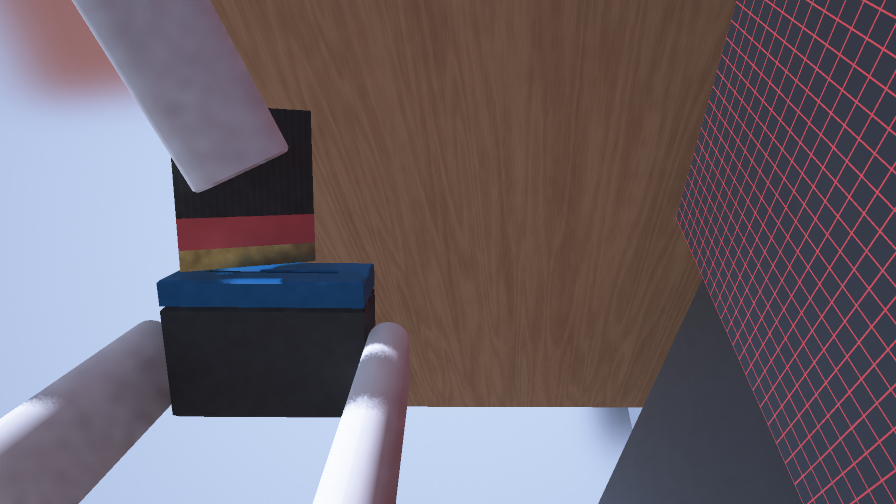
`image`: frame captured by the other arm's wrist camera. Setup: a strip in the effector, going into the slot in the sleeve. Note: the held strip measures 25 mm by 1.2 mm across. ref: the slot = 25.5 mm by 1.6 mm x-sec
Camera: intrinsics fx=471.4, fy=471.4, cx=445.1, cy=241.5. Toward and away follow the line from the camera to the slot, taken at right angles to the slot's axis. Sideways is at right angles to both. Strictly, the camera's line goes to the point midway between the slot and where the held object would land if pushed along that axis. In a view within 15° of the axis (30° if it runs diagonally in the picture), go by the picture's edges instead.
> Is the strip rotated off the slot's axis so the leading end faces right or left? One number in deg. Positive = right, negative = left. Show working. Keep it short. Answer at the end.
Leading end at x=251, y=265
10 mm back along its center line: x=249, y=216
If it were straight, that would be at x=247, y=216
The difference has a component of 1.1 px right
At about 5.51 px/mm, that's 1.1 / 5.51 = 0.2 mm
Its tail end leans asin(0.2 / 10) = 1° that way, so its leading end points left
=> -1

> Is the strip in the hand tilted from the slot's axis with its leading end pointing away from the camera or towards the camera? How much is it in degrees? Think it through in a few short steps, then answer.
Leading end at x=251, y=265
10 mm back along its center line: x=249, y=216
If it were straight, that would be at x=247, y=216
The difference has a component of 0.3 px away from the camera
At about 0.79 px/mm, that's 0.3 / 0.79 = 0.4 mm
Its tail end leans asin(0.4 / 10) = 2° that way, so its leading end points towards the camera
=> 2° towards

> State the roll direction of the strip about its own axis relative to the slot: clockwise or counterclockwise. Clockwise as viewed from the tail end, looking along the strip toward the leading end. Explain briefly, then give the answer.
Across its leading end, its midline runs from x=180, y=271 to x=315, y=260
Matched to the slot, that would run from x=188, y=264 to x=314, y=266
So it's rolled about 27° counterclockwise
=> Counterclockwise

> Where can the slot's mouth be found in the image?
x=273, y=271

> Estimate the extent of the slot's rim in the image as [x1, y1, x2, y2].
[207, 269, 337, 273]

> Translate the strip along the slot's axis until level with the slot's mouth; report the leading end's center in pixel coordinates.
x=252, y=270

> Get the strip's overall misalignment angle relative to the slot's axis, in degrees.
2
